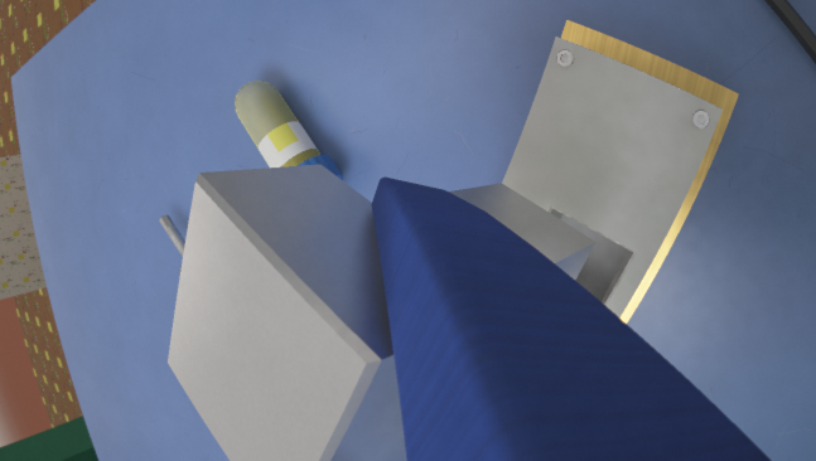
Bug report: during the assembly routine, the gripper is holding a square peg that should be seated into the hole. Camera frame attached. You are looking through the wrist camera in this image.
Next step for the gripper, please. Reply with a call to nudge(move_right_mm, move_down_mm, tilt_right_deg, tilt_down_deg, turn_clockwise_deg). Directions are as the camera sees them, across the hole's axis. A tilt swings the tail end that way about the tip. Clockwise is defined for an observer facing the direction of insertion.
nudge(7.5, 14.0, 11, 3, 0)
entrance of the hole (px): (571, 271)
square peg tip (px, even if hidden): (525, 260)
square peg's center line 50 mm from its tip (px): (406, 308)
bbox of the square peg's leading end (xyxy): [466, 188, 591, 332]
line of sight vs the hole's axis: 22°
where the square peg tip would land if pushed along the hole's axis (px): (556, 227)
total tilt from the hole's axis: 11°
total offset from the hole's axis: 15.9 mm
